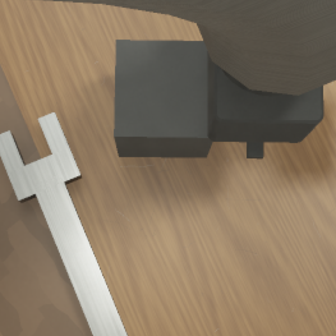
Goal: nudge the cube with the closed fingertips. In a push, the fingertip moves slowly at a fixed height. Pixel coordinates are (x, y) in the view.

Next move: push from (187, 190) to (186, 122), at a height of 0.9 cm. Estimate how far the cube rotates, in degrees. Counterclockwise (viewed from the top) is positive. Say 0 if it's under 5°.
17

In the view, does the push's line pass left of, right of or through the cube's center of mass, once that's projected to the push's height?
Right of it

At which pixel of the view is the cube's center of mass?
(163, 102)

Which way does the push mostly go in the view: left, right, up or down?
up
